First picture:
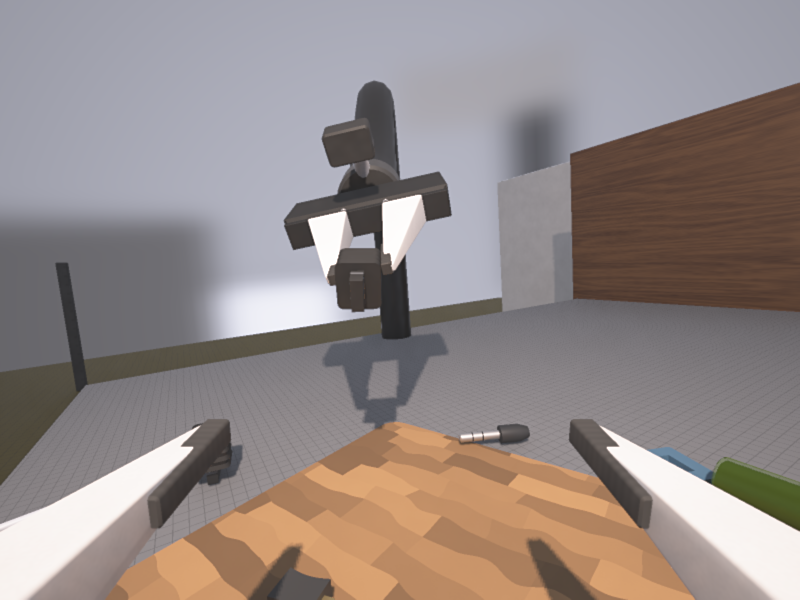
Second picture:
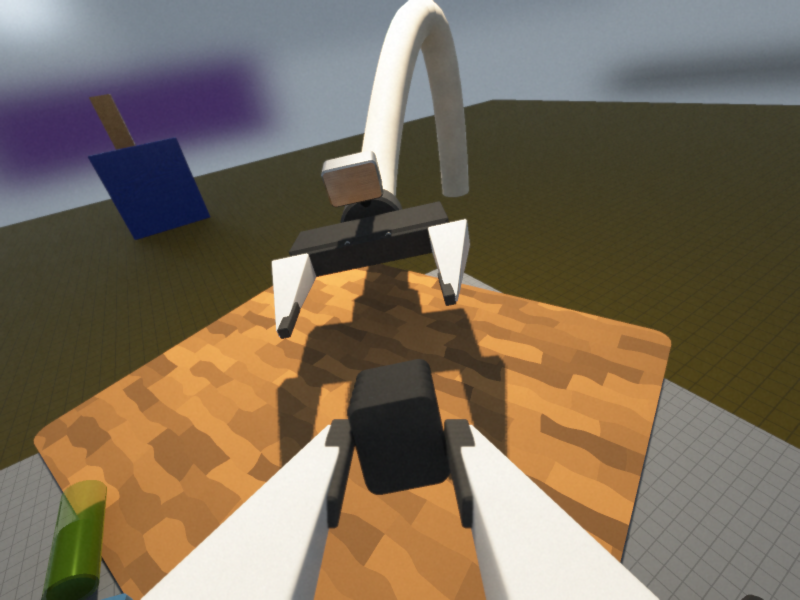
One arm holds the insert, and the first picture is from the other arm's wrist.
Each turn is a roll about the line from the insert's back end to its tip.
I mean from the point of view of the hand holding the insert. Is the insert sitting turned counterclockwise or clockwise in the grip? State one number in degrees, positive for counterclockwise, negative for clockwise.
12.2

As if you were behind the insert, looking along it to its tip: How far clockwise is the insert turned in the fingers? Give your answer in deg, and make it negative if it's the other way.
-12.2

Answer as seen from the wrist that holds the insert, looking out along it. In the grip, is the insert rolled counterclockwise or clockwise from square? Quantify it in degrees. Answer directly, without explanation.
Counterclockwise, 12.2 degrees
